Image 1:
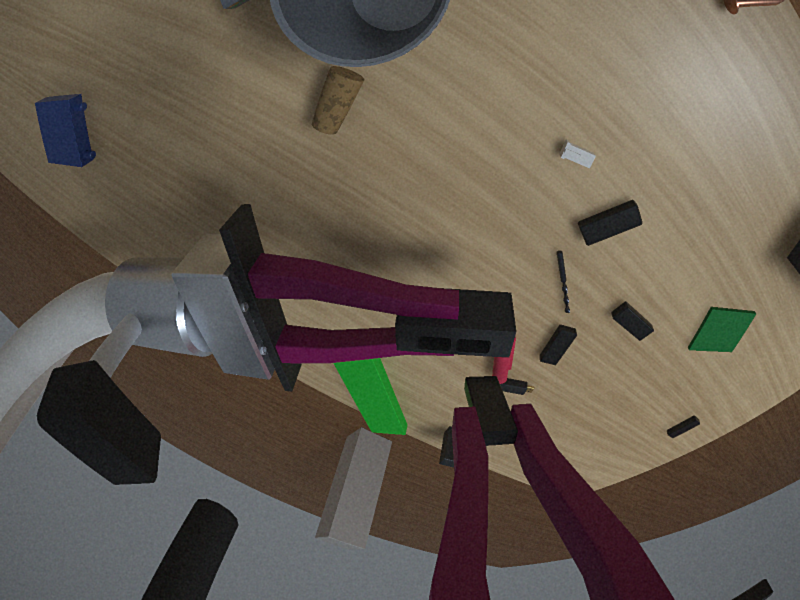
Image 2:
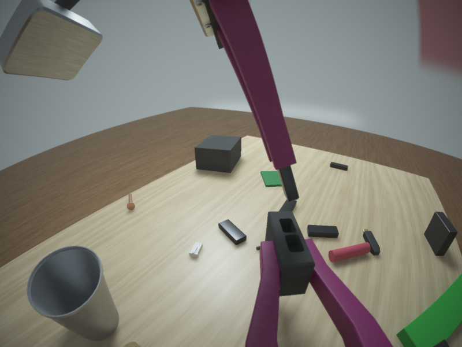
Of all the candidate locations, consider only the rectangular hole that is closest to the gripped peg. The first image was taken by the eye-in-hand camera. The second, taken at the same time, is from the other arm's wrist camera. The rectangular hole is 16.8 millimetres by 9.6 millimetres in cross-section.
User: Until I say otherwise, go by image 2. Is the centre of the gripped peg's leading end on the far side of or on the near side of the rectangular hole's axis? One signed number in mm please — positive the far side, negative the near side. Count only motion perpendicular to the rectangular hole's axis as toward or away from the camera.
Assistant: 3.5
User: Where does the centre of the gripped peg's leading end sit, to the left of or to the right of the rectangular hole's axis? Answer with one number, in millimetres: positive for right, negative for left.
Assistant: 0.0
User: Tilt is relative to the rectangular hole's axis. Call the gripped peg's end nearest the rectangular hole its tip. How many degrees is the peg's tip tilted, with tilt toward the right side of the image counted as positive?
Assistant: 21°
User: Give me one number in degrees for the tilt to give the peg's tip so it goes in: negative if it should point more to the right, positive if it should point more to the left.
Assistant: +21°
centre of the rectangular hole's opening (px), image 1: x=473, y=346
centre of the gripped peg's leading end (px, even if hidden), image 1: x=480, y=381
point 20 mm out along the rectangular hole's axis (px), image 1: x=473, y=379
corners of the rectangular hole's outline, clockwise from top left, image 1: x=456, y=338, x=491, y=340, x=488, y=353, x=455, y=351
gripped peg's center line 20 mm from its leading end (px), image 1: x=489, y=409
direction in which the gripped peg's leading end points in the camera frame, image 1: [-0.01, -0.39, 0.92]
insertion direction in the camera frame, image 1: [0.13, -0.67, 0.73]
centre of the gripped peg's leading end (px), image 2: x=291, y=197
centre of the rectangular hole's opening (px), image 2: x=287, y=225
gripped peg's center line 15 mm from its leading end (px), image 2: x=285, y=176
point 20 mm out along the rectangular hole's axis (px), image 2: x=291, y=199
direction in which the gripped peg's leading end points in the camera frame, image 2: [0.33, 0.92, 0.22]
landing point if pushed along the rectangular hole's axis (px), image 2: x=288, y=222
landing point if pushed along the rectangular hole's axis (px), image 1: x=479, y=348
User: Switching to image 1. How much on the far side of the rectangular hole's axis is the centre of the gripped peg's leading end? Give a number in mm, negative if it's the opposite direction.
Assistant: 1.5
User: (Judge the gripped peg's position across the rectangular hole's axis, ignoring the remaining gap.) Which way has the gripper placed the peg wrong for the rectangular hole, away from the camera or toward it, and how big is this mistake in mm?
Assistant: Away from the camera, 1.5 mm.
